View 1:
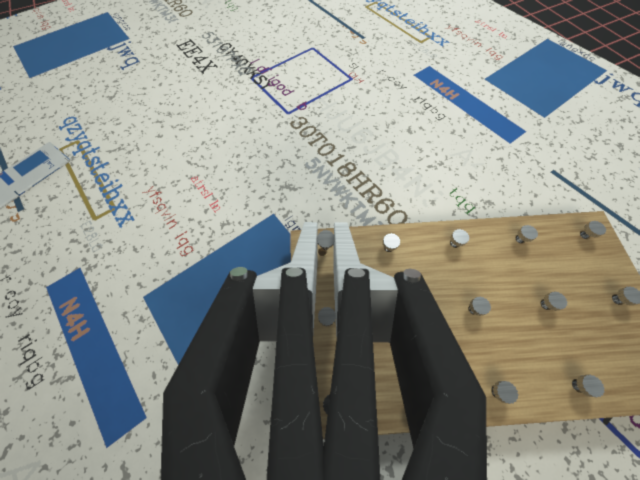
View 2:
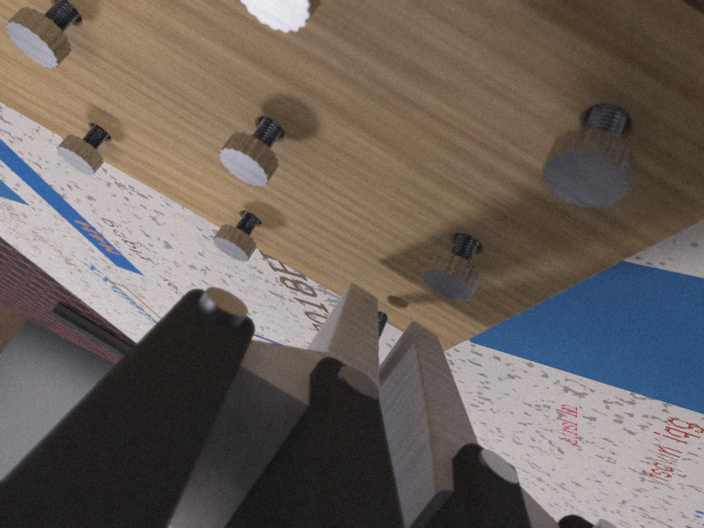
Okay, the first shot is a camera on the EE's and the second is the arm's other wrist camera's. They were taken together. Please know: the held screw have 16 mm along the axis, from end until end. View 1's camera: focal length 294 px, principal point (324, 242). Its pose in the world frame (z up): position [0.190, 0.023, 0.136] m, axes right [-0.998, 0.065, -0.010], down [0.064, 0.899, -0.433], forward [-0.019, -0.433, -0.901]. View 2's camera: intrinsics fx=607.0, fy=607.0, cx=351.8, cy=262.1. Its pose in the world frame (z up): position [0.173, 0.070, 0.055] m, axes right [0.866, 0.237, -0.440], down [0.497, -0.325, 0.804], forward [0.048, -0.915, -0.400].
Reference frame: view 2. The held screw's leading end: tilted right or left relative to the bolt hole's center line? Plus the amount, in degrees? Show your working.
Leading end at (380, 315)
10 mm back along its center line: (360, 360)
If it were straight, that would be at (356, 363)
The difference has a component of 2.4 px right
At about 5.83 px/mm, that's 2.4 / 5.83 = 0.4 mm
Its back end leans asin(0.4 / 10) = 2° that way, so its leading end points left
=> Left, 2°

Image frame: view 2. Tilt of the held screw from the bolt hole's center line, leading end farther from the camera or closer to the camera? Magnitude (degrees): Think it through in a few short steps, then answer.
If it were straight, the held screw would be seen about 70° from end-on
It's seen about 57° from end-on
Its back end leans 70 - 57 = 13° closer to the camera, so its leading end points farther from the camera
=> Farther, 13°

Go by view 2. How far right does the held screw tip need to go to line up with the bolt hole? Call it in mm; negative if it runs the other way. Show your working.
Leading end at (380, 315), bolt hole at (397, 303)
Gap along the axis ≈ 3.5 mm
Pushed straight in, it lands at (388, 299)
Its miss has a component of 9.6 px left
Scale that way ≈ 5.51 px/mm
Offset = 9.6 / 5.51 = 1.7 mm
=> 1.7

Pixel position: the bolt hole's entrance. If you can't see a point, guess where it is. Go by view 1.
(322, 251)

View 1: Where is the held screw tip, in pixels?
(325, 247)

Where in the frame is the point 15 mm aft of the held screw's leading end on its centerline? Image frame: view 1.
(325, 239)

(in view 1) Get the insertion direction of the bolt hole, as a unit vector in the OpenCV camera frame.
[0.01, 0.43, 0.90]

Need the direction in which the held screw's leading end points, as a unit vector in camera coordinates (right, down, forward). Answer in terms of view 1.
[0.00, 0.21, 0.98]

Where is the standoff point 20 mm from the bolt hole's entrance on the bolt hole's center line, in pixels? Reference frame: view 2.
(349, 401)

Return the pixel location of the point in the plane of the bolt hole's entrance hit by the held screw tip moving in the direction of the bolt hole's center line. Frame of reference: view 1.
(325, 250)

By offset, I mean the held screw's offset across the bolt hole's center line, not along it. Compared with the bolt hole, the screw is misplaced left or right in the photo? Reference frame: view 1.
Right

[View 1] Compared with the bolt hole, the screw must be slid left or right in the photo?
Left

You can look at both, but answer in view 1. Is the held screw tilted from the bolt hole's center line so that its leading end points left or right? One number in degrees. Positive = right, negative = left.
0
